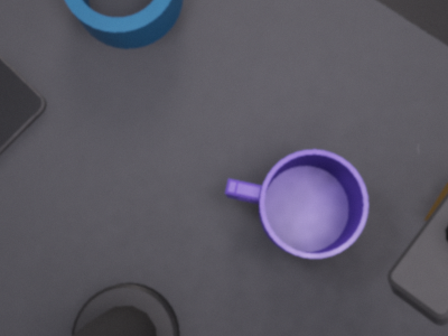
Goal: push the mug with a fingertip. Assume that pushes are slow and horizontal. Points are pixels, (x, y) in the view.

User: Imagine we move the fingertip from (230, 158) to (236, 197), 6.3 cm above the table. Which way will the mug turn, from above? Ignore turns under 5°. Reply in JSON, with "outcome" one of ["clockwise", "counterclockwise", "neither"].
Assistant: {"outcome": "counterclockwise"}
